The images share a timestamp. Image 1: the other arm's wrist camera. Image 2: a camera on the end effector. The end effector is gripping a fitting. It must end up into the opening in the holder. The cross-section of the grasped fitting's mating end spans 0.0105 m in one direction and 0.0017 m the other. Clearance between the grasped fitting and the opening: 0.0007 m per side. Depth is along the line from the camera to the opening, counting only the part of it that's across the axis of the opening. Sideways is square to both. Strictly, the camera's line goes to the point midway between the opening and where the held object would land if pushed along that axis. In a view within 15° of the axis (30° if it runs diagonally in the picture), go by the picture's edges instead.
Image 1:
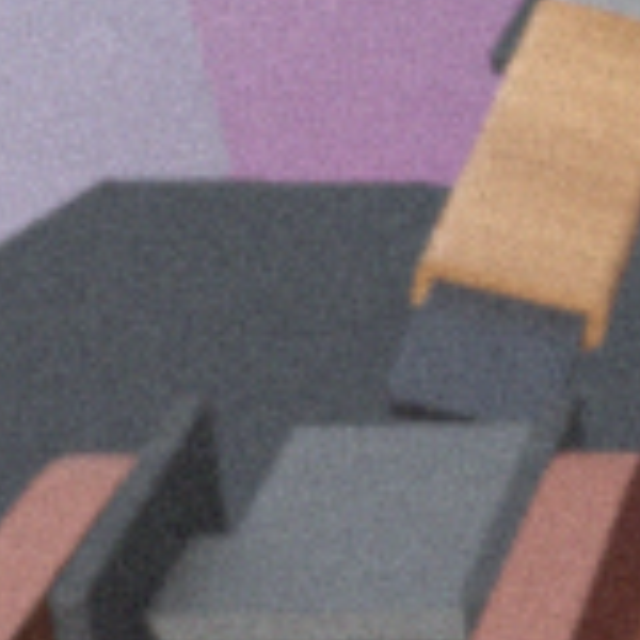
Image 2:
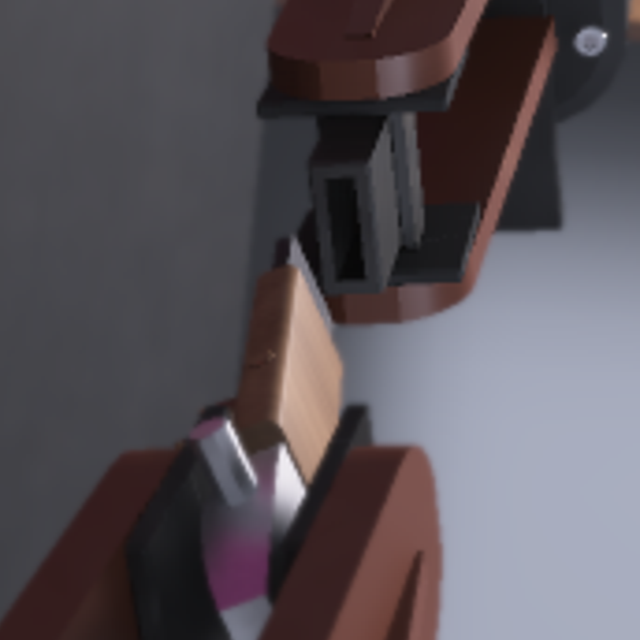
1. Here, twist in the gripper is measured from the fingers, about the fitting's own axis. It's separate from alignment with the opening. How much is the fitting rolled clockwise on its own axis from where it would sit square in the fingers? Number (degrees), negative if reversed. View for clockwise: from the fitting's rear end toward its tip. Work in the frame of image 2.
-17
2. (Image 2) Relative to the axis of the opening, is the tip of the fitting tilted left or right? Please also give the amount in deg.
left, 6 deg
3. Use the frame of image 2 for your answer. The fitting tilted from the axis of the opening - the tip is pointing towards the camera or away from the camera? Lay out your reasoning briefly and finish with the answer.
If it were straight, the fitting would be seen about 26° from end-on
It's seen about 21° from end-on
Its rear end leans 26 - 21 = 5° towards the camera, so its tip points away from the camera
=> away
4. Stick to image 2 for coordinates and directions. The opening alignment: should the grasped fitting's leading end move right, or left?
right
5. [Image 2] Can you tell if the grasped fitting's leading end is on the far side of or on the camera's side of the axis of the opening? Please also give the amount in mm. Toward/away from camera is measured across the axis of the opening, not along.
far side, 1.7 mm
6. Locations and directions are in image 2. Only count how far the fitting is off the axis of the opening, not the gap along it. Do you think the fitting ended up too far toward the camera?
No
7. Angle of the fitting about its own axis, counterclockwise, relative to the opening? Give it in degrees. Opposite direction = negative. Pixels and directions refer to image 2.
16
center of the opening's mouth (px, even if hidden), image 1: (433, 470)
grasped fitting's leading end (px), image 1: (462, 423)
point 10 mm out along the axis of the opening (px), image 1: (469, 388)
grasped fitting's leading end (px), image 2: (305, 276)
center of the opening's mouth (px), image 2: (345, 230)
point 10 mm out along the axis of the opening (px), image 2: (330, 268)
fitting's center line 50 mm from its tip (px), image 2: (279, 500)
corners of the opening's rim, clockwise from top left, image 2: (324, 178), (355, 177), (366, 280), (336, 282)
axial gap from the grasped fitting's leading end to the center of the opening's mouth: 10.2 mm
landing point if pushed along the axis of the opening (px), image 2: (321, 237)
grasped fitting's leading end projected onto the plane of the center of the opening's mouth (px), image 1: (425, 508)
